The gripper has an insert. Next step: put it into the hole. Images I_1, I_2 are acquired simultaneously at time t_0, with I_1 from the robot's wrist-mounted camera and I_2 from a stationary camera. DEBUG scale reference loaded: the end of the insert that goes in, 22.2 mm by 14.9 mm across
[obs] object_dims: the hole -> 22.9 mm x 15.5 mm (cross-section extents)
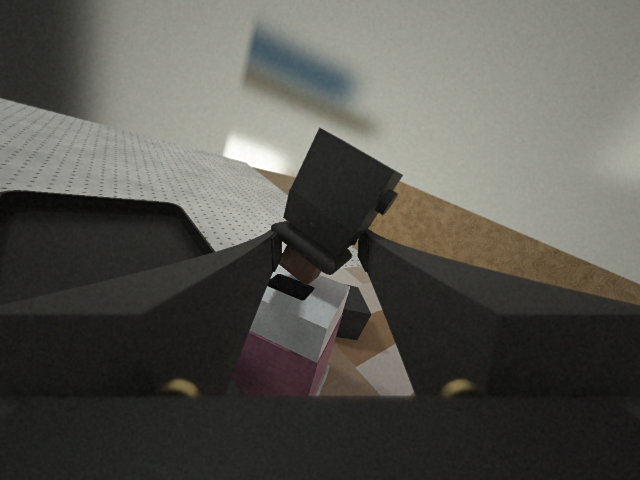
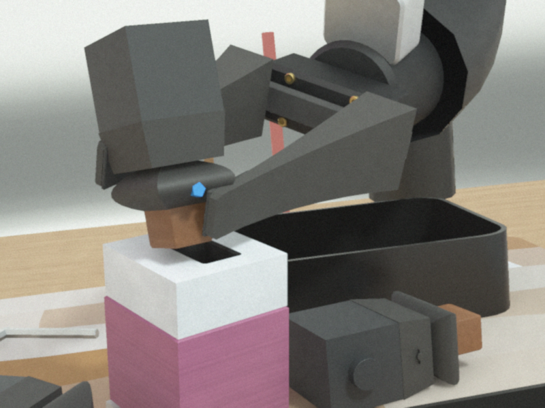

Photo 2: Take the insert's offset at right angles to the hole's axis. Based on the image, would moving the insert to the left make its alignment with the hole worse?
Yes

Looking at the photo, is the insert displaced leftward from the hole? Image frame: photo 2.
Yes

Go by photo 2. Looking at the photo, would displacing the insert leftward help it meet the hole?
No

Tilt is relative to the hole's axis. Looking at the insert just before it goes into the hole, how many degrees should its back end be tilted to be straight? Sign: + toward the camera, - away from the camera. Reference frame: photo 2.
+13°

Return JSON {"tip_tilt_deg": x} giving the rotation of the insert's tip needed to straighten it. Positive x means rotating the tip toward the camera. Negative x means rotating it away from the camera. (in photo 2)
{"tip_tilt_deg": -13}

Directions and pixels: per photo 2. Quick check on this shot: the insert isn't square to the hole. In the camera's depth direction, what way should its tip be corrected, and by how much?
Away from the camera, 13°

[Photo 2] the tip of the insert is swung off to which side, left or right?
right

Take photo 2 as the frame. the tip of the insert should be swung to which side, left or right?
left

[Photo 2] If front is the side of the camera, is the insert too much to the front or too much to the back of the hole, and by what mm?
Too much to the front, 7 mm.

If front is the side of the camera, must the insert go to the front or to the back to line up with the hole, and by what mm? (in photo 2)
To the back, 7 mm.

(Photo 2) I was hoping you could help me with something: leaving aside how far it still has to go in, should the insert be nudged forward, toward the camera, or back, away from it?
back
